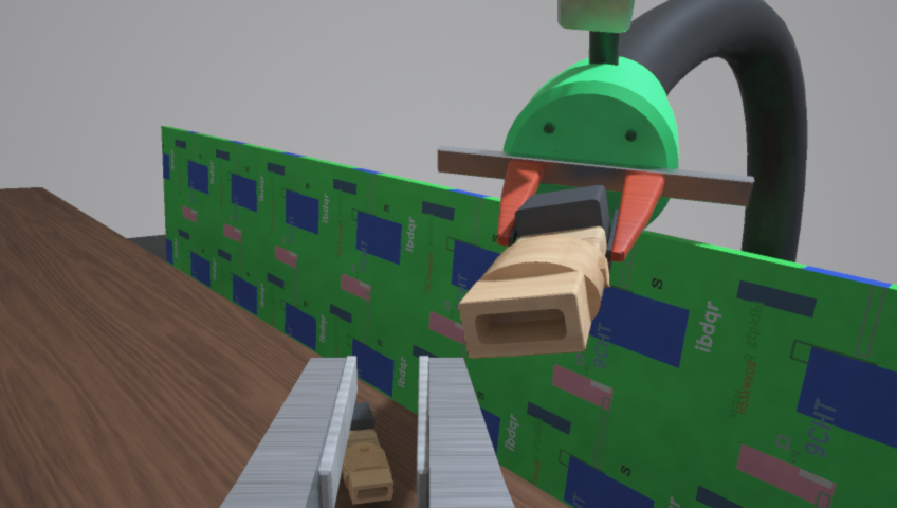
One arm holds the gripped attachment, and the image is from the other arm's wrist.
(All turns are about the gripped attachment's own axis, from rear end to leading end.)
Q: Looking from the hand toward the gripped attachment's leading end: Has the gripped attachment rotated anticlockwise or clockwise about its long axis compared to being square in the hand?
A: Clockwise
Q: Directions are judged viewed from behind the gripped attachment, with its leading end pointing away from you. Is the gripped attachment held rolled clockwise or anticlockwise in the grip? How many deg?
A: 15.3° clockwise
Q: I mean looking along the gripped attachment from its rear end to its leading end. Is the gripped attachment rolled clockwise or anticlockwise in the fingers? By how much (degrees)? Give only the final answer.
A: 15.3° clockwise
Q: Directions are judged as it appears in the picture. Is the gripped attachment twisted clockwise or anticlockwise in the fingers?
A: Anticlockwise
